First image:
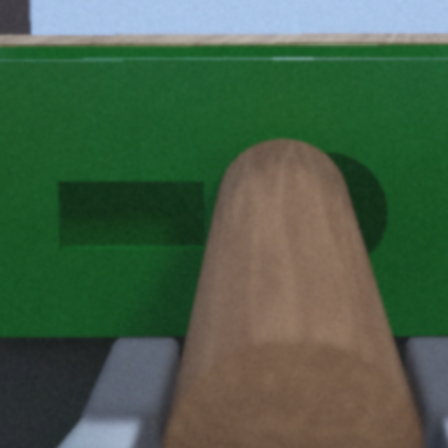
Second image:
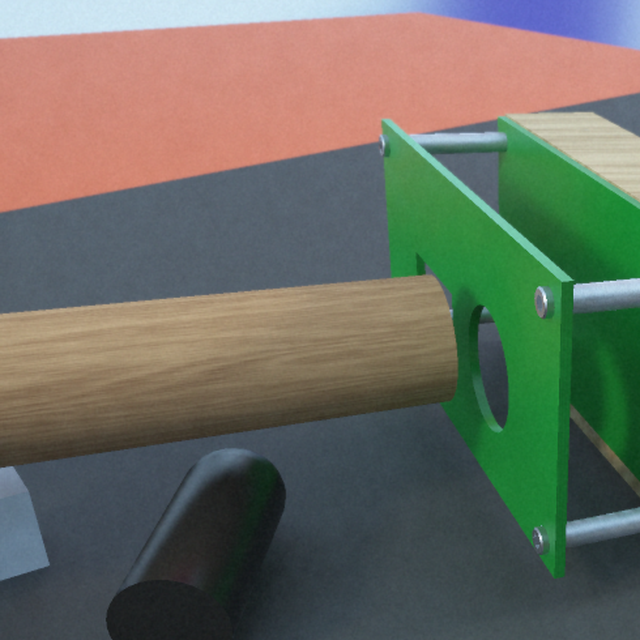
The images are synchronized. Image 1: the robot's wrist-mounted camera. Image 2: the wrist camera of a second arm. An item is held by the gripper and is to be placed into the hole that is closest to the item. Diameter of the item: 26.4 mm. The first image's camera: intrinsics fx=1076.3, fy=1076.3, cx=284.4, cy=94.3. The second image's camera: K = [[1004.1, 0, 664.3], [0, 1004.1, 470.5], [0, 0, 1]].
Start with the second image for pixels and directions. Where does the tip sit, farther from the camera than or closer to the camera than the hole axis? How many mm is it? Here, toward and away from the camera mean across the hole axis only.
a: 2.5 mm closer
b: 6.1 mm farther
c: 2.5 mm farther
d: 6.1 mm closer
b

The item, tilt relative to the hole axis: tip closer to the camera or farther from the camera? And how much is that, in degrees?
1 degree farther

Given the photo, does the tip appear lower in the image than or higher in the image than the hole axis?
Higher
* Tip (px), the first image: (282, 203)
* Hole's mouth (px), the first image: (324, 214)
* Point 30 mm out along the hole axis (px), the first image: (329, 254)
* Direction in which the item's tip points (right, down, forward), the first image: [-0.01, -0.14, 0.99]
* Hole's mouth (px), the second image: (487, 369)
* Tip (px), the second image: (438, 338)
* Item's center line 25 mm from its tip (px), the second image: (314, 353)
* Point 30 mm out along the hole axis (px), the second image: (339, 388)
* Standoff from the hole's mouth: 7.8 mm
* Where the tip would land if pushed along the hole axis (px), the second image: (474, 334)
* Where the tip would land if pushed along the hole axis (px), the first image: (283, 194)

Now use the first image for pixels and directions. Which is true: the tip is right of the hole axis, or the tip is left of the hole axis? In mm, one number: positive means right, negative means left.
-8.7
